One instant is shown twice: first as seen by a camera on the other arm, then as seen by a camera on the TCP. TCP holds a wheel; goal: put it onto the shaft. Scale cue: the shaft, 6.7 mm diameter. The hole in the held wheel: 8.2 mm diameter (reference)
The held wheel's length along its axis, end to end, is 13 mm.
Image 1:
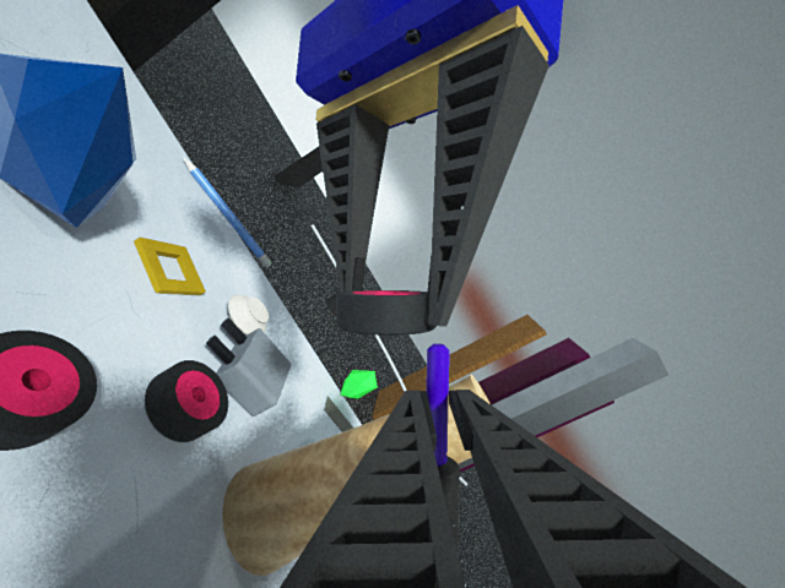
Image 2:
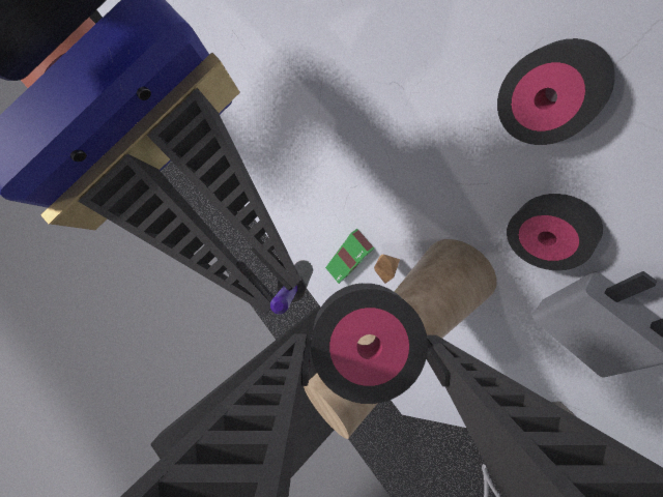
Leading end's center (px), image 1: (386, 326)
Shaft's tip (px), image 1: (438, 344)
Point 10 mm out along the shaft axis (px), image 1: (438, 311)
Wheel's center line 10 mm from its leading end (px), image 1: (386, 300)
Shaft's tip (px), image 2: (278, 306)
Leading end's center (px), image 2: (364, 333)
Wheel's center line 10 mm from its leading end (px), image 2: (368, 343)
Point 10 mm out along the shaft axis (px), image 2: (273, 313)
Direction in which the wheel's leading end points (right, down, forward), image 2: [-0.01, -0.05, 1.00]
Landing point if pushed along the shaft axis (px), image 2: (364, 333)
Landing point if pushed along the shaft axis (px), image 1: (386, 328)
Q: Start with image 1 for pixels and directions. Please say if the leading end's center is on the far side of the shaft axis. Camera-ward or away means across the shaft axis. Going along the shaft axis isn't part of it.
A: Yes
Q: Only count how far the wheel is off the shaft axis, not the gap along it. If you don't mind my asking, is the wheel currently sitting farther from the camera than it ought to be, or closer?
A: farther
